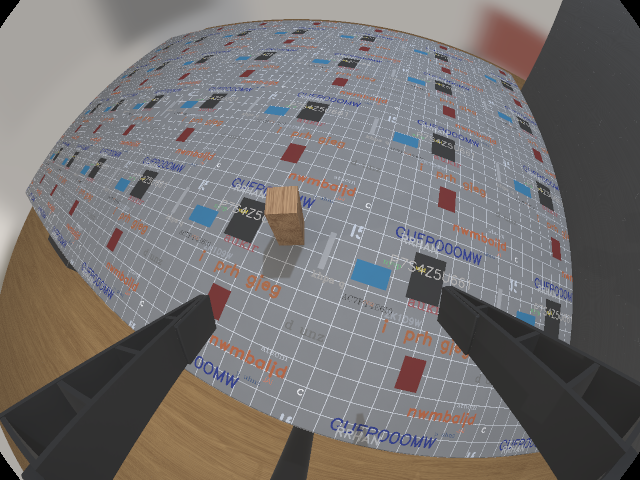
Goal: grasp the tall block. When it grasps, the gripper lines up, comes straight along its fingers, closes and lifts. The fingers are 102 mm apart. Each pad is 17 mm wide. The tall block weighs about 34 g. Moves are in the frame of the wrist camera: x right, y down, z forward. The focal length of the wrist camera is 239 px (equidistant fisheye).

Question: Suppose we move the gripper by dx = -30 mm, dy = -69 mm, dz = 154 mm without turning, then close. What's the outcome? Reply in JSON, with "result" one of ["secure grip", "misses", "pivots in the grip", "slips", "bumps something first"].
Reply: {"result": "secure grip"}

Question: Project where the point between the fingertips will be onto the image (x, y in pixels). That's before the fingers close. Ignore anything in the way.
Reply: (294, 204)

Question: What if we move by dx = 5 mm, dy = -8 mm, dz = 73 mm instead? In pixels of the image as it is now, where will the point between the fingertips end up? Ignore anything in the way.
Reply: (330, 271)

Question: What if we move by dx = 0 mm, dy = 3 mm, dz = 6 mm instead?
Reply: (326, 316)

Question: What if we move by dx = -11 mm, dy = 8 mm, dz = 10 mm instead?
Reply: (303, 323)

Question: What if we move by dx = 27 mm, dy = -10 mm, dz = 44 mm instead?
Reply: (368, 274)
